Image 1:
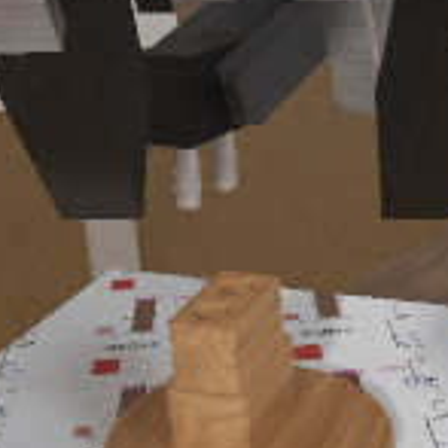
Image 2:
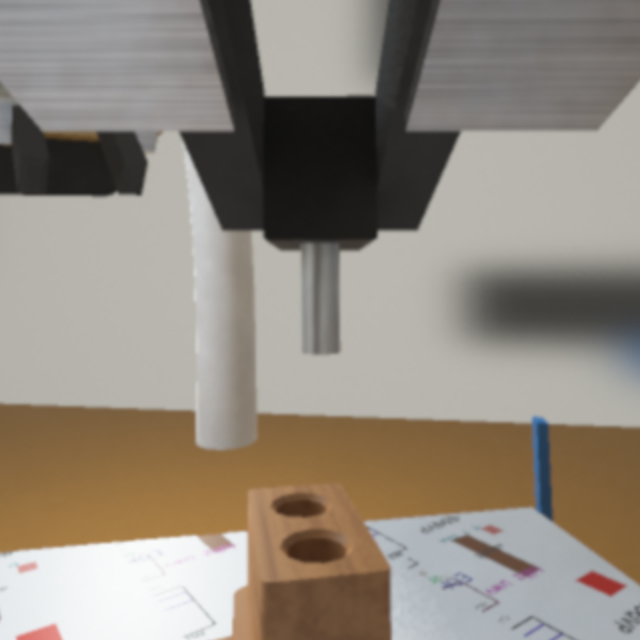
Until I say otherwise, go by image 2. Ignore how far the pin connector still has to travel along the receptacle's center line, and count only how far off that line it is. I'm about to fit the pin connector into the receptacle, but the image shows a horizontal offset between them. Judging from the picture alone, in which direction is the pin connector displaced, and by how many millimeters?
Right, 1.7 mm.

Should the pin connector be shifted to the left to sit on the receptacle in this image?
Yes

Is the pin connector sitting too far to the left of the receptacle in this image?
No
